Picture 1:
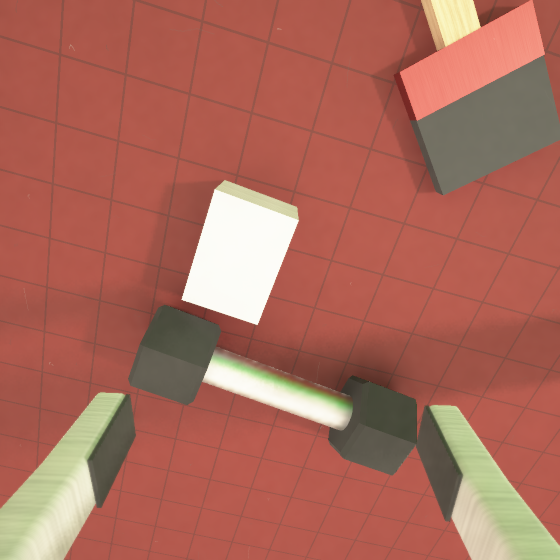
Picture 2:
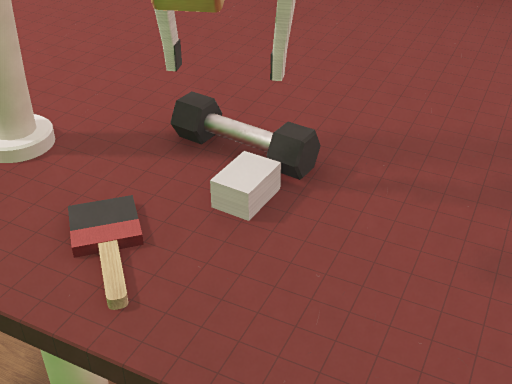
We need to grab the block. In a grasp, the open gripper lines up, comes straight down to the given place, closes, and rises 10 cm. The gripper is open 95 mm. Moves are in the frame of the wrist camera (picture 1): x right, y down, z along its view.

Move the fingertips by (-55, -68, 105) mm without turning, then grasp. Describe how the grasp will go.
A finger hits the block on the way in.

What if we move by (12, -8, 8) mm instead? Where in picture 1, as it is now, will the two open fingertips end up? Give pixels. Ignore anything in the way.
(176, 383) and (446, 393)

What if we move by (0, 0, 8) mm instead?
(143, 406) and (411, 417)

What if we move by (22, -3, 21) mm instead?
(210, 388) and (456, 397)

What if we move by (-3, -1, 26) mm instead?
(149, 389) and (388, 398)

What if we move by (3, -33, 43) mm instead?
(176, 306) and (391, 314)

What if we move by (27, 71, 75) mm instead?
(239, 499) and (419, 506)

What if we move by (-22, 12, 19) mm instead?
(95, 429) and (345, 438)

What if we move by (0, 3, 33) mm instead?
(163, 396) and (391, 404)
